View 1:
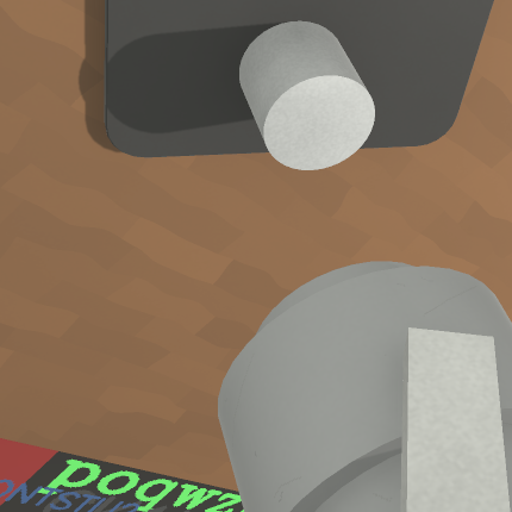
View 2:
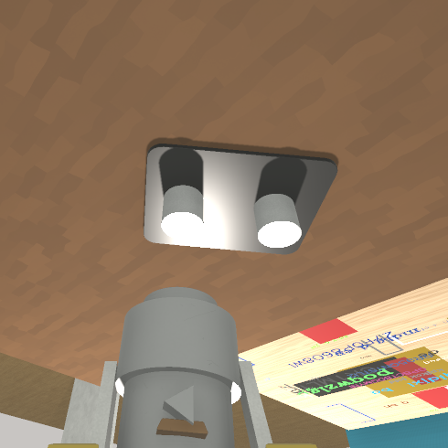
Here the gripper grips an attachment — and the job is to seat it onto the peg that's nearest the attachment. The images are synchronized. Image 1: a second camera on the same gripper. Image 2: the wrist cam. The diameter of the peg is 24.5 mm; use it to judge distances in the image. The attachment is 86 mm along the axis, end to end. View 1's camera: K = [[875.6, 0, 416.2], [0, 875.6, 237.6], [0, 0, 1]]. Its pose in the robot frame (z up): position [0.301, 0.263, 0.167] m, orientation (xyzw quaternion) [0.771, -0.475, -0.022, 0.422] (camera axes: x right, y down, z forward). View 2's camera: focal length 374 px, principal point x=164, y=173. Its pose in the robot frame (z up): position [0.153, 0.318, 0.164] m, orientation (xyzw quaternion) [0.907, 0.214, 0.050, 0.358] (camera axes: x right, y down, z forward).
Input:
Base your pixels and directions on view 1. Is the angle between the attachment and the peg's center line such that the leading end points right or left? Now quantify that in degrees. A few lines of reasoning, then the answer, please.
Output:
Leading end at x=349, y=332
20 mm back along its center line: x=392, y=431
If it were straight, that would be at x=392, y=431
The difference has a component of 0.0 px left
At about 6.73 px/mm, that's 0.0 / 6.73 = 0.0 mm
Its tail end leans asin(0.0 / 20) = 0° that way
=> 0°

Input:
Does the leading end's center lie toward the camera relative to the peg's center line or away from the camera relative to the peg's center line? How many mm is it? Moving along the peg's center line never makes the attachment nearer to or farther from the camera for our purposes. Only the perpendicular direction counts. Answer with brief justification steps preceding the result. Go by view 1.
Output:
View 1: leading end at x=349, y=332, peg at x=320, y=124
View 2: leading end at x=180, y=306, peg at x=182, y=226
Let g be the gap along the axis, d the offset away from view 1's camera, and s the offset to the right in view 1
s ≈ -11.3 mm
In view 1 it looks 32.3 mm out along the axis: 0.65 g + 0.76 d + 0.04 s = 32.3
In view 2 it looks 0.2 mm across the axis (right is positive): -0.91 d + 0.41 s = 0.2
Solving: g = 56.6 mm, d = -5.3 mm
=> toward, 5.3 mm
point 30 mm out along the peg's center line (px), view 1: x=367, y=218
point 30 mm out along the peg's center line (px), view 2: x=180, y=271
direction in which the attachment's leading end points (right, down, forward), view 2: [0.06, -0.67, 0.74]
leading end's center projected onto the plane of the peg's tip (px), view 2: x=183, y=211
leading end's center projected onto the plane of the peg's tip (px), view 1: x=262, y=129
